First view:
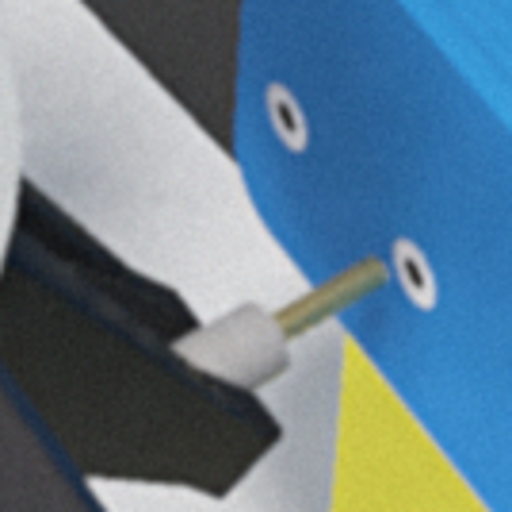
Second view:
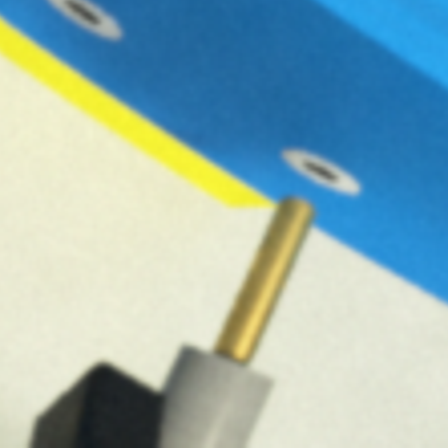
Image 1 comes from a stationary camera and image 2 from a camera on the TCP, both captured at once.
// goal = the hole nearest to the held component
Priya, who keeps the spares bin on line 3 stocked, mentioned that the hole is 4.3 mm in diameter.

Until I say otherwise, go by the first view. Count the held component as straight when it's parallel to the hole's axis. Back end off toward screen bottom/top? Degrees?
Toward screen bottom, 5°
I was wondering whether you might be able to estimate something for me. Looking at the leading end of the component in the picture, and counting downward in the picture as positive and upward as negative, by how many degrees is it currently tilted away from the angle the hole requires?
-5°
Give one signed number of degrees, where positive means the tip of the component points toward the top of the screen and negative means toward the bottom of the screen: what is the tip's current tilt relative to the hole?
5
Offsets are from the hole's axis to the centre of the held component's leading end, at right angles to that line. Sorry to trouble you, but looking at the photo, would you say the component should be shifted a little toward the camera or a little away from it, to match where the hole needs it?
away
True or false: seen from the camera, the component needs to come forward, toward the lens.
False
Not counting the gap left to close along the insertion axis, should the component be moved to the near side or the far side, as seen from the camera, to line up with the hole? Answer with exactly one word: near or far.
far
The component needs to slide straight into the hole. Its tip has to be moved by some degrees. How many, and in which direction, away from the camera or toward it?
4 degrees, toward the camera.
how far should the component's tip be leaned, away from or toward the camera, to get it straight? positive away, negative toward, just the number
-4°
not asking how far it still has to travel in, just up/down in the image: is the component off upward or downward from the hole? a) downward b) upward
b
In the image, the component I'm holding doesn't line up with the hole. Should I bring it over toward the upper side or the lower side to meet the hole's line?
lower
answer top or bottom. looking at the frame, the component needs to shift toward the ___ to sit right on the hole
bottom
